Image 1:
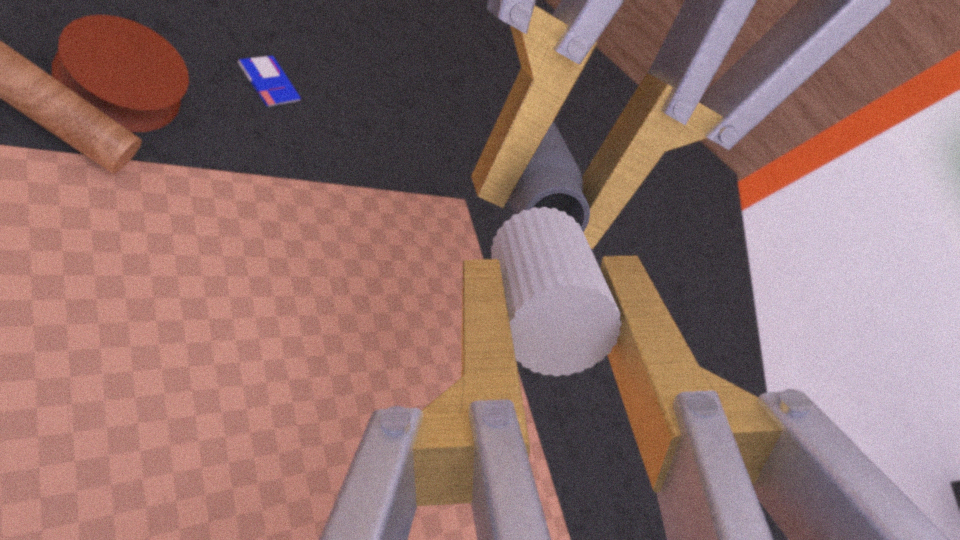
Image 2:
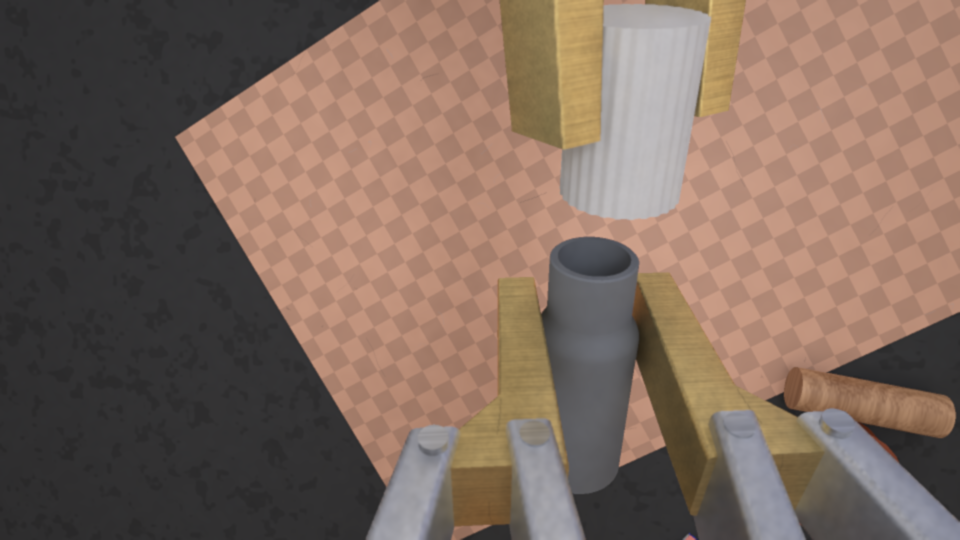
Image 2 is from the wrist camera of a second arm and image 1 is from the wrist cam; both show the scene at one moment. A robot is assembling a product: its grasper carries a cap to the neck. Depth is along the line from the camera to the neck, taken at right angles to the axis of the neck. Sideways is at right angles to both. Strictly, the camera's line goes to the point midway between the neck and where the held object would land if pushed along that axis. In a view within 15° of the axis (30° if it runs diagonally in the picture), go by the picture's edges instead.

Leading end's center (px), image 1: (538, 249)
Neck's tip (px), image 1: (556, 218)
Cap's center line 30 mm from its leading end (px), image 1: (563, 328)
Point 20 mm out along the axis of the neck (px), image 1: (573, 261)
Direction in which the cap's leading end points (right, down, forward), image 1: [-0.08, -0.54, 0.84]
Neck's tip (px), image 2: (594, 257)
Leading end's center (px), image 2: (618, 192)
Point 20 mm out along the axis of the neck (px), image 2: (604, 158)
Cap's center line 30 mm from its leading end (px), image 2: (638, 23)
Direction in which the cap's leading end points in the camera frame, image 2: [0.01, 0.85, 0.53]
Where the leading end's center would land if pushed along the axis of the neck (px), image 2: (612, 244)
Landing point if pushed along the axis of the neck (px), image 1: (530, 226)
